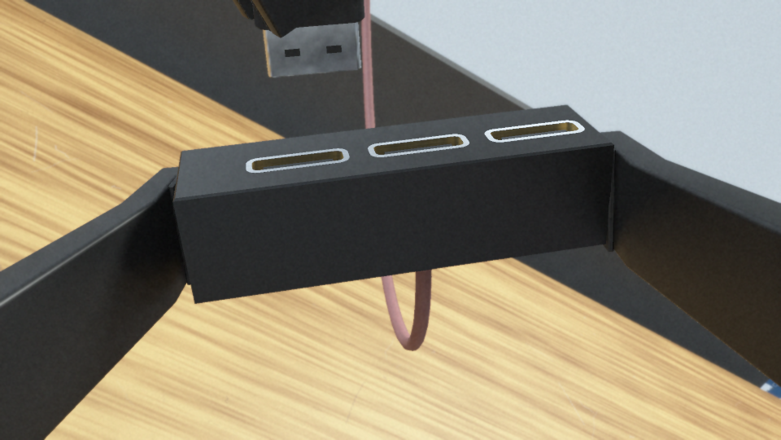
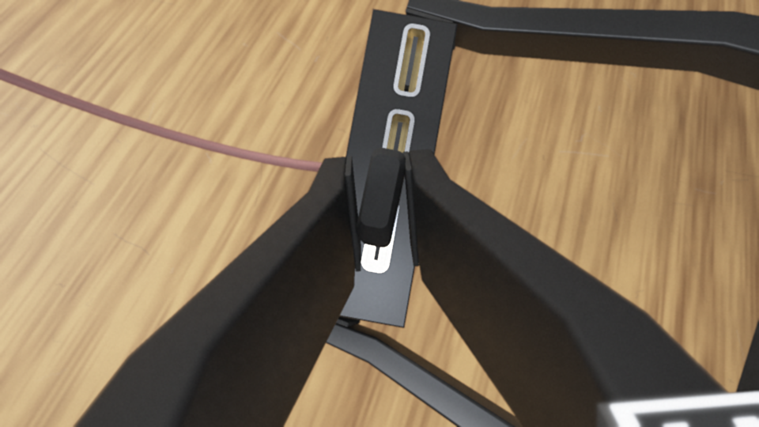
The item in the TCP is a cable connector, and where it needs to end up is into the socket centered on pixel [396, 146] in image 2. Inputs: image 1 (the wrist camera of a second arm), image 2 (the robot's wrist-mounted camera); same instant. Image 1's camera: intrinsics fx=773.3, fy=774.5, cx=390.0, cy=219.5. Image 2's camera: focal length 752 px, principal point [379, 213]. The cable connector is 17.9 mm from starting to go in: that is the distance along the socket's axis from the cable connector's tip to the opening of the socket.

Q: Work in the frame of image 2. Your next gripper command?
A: Move the cable connector 3.8 mm to the right and 19.2 mm toward the top of the picture. Then push it straight in.
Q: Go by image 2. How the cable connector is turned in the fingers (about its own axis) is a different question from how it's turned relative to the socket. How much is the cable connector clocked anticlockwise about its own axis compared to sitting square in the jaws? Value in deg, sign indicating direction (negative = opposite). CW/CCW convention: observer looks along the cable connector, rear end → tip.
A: -16.5
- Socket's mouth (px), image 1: [418, 145]
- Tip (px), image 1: [314, 71]
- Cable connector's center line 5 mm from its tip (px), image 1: [312, 45]
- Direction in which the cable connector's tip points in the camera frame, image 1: [0.05, 0.90, 0.44]
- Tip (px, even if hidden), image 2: [383, 209]
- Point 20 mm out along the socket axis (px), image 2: [398, 132]
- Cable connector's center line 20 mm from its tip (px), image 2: [381, 199]
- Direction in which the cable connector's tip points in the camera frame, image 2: [0.02, 0.10, 0.99]
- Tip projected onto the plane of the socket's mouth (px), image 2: [382, 215]
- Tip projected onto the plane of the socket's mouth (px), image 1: [323, 156]
